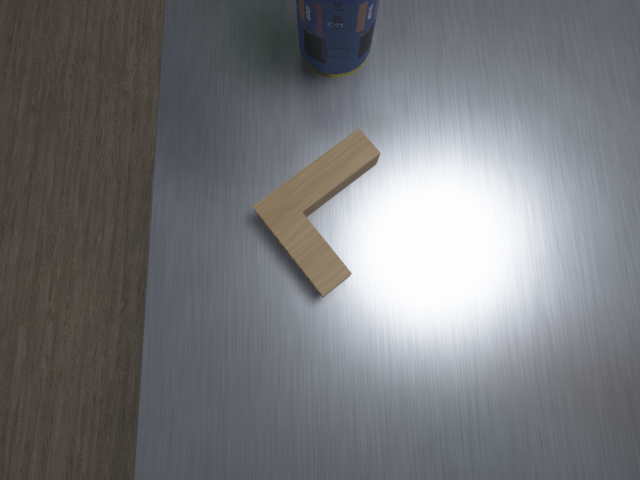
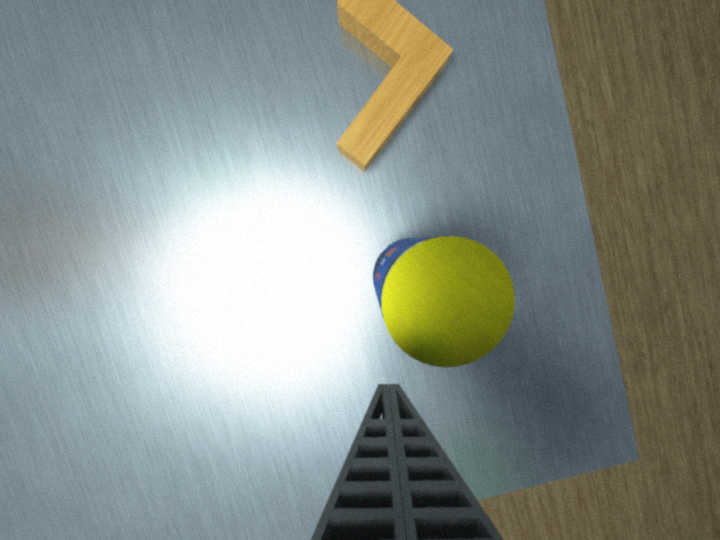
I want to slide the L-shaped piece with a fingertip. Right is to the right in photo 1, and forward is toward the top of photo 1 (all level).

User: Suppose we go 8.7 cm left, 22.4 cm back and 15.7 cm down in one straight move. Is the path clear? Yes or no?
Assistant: No
